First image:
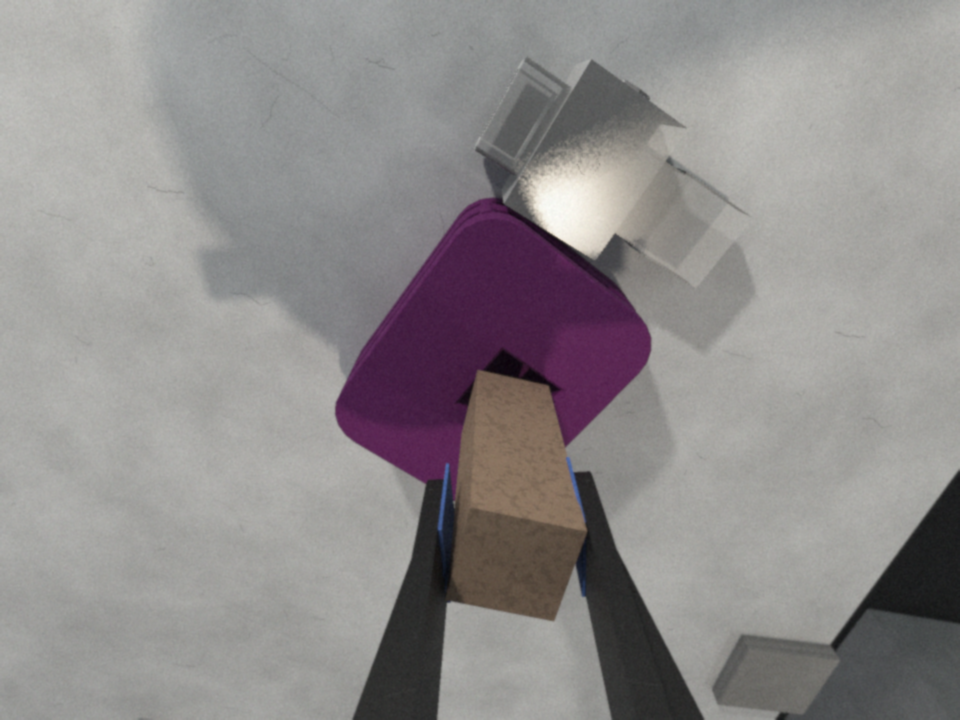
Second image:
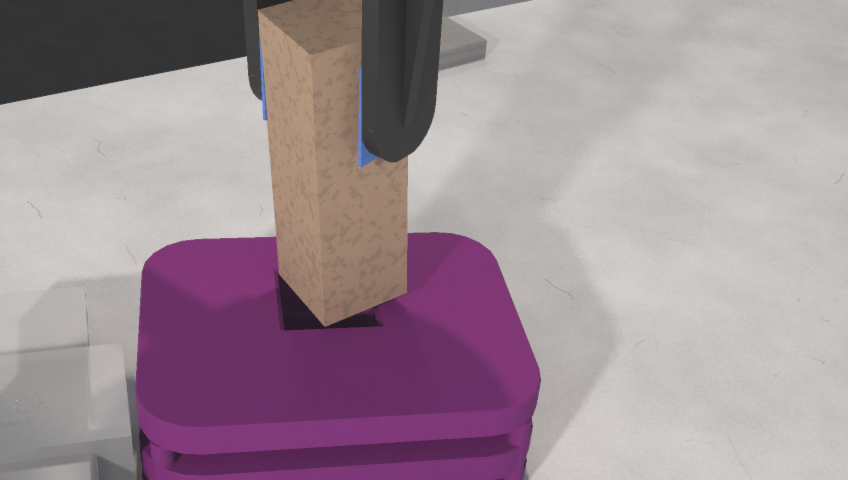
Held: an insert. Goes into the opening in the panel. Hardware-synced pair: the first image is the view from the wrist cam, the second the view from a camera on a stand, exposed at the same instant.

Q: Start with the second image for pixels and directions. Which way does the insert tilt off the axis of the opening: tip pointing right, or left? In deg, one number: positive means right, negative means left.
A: +3.8
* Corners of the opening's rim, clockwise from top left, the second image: (277, 269), (370, 266), (384, 323), (284, 327)
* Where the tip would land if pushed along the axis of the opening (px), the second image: (341, 294)
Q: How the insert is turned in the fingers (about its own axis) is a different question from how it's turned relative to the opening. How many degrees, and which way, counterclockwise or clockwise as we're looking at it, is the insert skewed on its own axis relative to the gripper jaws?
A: 17.2 degrees clockwise
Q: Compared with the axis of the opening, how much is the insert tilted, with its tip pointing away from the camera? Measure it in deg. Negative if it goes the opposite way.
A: +4.4
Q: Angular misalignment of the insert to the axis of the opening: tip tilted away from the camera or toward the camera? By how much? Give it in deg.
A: Away, 4.4 deg
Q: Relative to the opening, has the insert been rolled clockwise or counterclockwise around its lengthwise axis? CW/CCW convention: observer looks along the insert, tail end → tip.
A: Counterclockwise
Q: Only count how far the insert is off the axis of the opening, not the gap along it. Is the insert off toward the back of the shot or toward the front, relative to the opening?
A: Toward the back
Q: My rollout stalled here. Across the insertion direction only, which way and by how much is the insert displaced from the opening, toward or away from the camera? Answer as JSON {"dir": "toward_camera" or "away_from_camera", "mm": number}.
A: {"dir": "away_from_camera", "mm": 0.6}
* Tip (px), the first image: (504, 410)
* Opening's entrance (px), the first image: (509, 397)
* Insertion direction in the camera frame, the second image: [-0.08, 0.83, 0.55]
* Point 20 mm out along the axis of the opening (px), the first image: (512, 431)
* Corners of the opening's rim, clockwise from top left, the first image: (502, 350), (561, 391), (515, 440), (457, 403)
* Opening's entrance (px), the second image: (329, 295)
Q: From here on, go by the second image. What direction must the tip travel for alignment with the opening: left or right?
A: Left
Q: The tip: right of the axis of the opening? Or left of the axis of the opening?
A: Right
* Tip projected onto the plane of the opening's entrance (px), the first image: (504, 404)
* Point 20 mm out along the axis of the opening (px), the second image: (332, 228)
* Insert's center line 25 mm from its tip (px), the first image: (506, 448)
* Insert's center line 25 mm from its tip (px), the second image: (339, 201)
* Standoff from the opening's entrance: 3.5 mm
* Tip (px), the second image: (342, 283)
